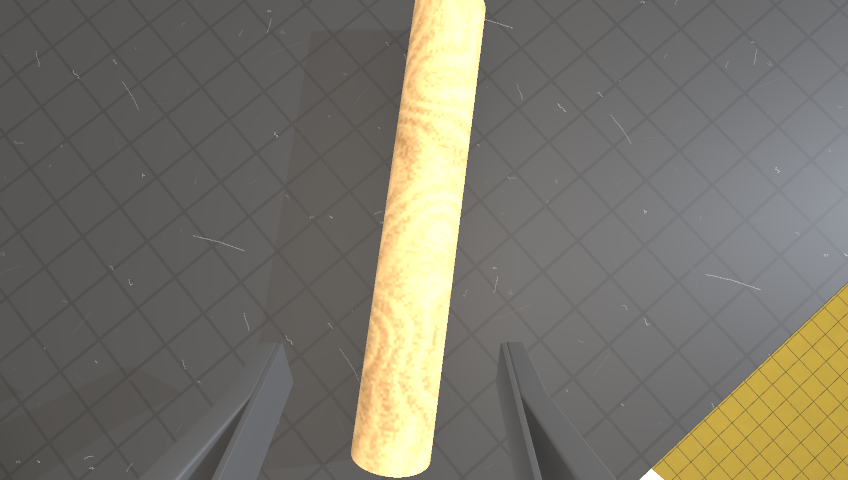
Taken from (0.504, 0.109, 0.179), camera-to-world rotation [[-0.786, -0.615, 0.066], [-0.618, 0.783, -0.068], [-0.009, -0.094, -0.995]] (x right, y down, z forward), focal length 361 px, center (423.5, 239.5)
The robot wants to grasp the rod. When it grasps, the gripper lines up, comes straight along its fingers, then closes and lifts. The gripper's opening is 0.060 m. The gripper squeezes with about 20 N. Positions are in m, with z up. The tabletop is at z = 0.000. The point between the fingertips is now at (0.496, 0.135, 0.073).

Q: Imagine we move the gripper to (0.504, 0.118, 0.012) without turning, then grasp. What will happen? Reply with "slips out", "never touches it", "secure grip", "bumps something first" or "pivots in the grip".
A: secure grip
